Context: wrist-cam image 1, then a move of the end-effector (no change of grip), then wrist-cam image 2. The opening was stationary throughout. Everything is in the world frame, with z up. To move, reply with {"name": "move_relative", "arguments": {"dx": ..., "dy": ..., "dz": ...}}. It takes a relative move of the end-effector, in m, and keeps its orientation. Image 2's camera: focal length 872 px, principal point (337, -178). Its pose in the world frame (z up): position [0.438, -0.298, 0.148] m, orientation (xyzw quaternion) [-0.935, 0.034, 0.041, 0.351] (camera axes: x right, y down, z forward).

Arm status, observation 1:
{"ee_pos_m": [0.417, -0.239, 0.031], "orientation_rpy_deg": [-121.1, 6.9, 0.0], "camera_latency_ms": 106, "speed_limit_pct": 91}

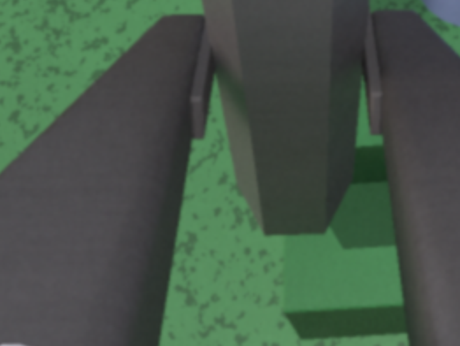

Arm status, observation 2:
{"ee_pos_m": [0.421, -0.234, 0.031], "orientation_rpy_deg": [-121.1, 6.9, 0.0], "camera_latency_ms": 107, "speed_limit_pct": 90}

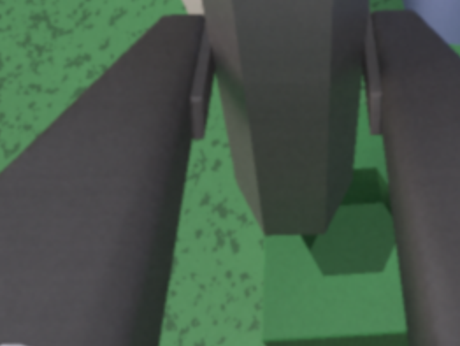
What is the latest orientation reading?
[-121.1, 6.9, 0.0]

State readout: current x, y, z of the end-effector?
[0.421, -0.234, 0.031]

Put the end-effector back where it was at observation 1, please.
{"name": "move_relative", "arguments": {"dx": -0.004, "dy": -0.005, "dz": 0.000}}

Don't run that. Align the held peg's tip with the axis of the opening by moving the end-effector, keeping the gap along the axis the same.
{"name": "move_relative", "arguments": {"dx": 0.010, "dy": -0.004, "dz": 0.000}}

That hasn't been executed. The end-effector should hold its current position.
{"name": "move_relative", "arguments": {"dx": 0.000, "dy": 0.000, "dz": 0.000}}
